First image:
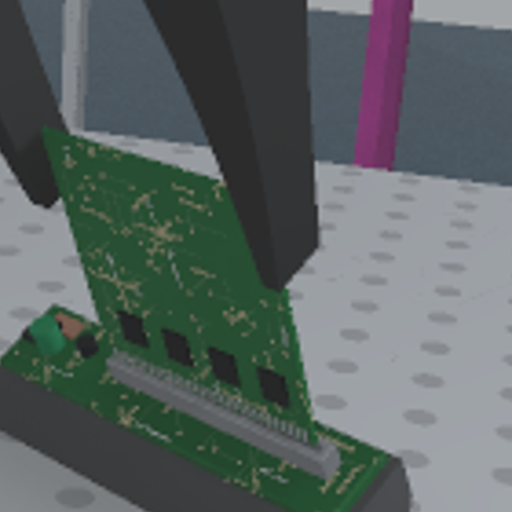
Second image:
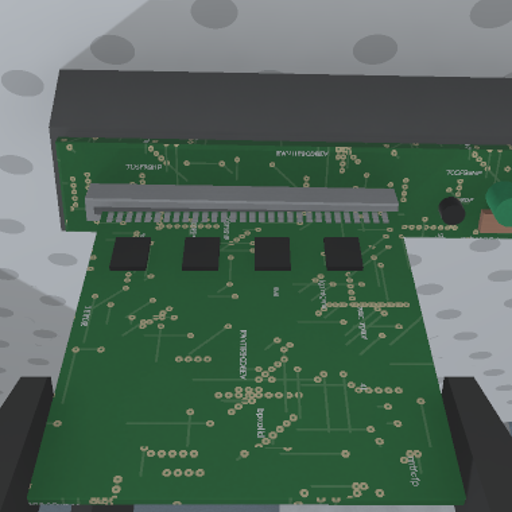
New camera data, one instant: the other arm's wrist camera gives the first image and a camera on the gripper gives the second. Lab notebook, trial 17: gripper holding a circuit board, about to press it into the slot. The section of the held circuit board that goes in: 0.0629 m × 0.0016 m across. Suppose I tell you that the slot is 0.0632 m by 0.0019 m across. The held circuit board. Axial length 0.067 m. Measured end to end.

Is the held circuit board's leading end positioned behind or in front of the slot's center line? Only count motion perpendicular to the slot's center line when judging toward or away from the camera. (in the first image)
Behind

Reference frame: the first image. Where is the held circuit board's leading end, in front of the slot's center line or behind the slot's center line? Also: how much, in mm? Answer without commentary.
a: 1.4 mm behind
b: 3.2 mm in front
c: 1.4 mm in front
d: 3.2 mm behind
a

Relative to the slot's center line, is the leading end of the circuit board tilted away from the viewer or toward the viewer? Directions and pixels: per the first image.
Toward

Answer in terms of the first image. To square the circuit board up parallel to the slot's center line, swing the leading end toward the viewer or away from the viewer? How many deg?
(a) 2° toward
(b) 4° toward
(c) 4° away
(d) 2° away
c

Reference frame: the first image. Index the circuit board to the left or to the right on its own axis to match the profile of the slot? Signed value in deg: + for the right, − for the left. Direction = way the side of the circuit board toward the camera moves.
-1
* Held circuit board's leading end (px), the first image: [207, 396]
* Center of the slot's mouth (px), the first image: [213, 399]
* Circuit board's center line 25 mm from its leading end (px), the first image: [187, 315]
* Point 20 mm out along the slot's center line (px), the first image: [190, 342]
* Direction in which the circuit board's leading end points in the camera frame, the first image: [0.21, 0.79, 0.58]
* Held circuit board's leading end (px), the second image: [249, 213]
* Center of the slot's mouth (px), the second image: [241, 213]
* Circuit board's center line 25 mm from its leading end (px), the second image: [248, 296]
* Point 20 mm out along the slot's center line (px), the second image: [240, 266]
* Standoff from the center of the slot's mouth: 0.3 mm
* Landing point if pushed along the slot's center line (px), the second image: [249, 213]
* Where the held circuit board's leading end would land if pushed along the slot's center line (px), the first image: [207, 397]
